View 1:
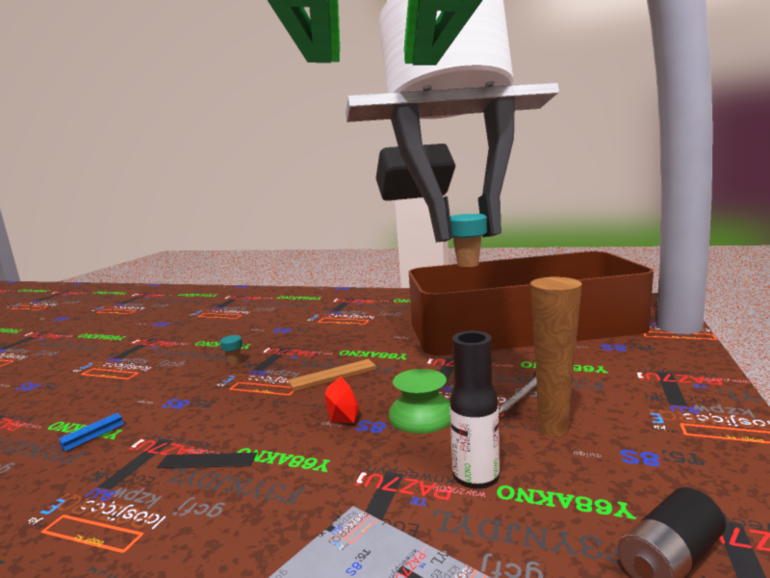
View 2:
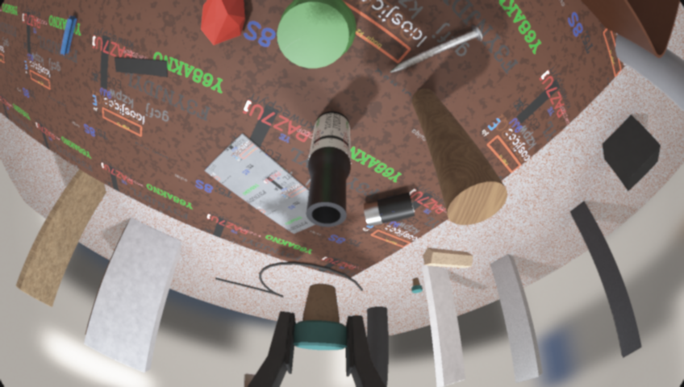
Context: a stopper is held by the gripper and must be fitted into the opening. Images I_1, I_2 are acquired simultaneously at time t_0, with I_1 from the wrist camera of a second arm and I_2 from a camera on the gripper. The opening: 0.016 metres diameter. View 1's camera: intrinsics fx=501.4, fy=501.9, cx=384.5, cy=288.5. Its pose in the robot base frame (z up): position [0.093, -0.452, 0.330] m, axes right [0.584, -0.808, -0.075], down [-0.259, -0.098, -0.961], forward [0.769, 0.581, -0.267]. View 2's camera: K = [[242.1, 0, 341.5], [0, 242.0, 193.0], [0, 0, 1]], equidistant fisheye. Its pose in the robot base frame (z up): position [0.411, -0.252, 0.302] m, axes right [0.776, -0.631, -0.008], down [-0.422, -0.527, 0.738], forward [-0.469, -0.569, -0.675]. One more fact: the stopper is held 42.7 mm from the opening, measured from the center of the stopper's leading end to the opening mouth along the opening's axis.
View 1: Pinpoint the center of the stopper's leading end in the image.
(468, 264)
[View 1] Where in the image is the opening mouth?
(471, 337)
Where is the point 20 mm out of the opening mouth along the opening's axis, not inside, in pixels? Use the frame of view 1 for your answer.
(470, 304)
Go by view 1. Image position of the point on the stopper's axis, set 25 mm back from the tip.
(466, 219)
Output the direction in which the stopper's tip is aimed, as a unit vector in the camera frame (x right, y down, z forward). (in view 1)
[0.08, 0.96, 0.27]
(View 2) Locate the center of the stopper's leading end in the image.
(322, 288)
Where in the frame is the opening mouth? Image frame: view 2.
(326, 215)
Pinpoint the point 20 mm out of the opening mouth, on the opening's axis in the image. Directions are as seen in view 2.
(324, 247)
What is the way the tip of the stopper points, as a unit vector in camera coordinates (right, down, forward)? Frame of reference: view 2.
[0.01, -0.74, 0.68]
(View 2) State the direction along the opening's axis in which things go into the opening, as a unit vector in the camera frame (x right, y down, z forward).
[0.01, -0.74, 0.68]
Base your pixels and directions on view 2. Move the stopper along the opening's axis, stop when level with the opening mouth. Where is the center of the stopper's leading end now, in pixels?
(326, 212)
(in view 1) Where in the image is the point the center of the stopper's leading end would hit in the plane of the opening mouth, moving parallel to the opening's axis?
(470, 336)
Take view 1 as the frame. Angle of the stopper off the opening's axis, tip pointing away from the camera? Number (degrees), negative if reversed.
0
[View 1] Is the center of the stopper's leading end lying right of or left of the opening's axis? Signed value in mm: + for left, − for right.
0.8
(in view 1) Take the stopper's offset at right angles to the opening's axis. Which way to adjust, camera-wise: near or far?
Near.
